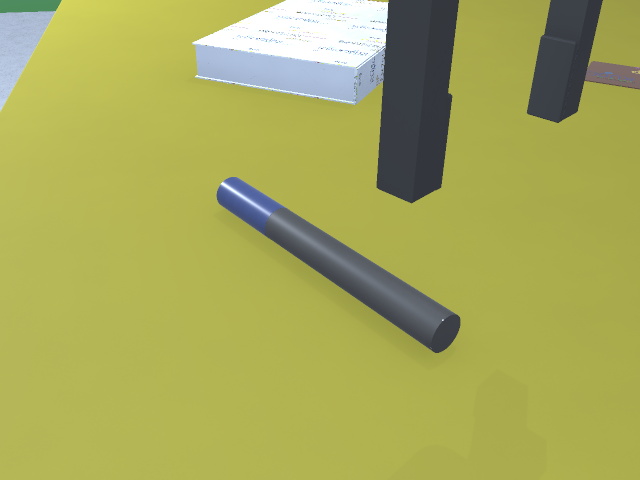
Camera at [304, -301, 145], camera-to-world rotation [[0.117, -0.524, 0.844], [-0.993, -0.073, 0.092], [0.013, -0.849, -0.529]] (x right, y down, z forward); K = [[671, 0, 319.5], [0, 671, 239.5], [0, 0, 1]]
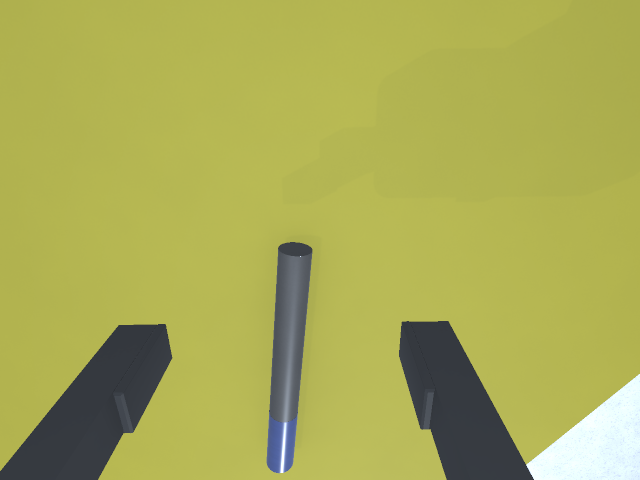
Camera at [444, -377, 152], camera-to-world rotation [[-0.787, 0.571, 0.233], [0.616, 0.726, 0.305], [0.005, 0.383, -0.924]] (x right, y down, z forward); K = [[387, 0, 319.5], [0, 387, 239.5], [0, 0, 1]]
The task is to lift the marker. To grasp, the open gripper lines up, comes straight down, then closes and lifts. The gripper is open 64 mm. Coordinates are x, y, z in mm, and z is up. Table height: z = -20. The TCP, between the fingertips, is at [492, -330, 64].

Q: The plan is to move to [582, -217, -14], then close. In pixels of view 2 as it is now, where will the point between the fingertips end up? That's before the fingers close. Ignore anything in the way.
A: [301, 456]

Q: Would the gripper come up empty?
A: No.

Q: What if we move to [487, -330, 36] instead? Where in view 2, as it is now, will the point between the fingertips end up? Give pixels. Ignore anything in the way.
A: [303, 280]

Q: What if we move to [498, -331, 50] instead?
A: [274, 318]

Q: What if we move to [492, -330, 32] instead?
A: [291, 283]

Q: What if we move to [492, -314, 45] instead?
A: [320, 335]

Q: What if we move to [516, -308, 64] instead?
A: [274, 425]

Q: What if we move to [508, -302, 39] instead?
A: [306, 368]

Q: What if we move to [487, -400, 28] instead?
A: [161, 111]
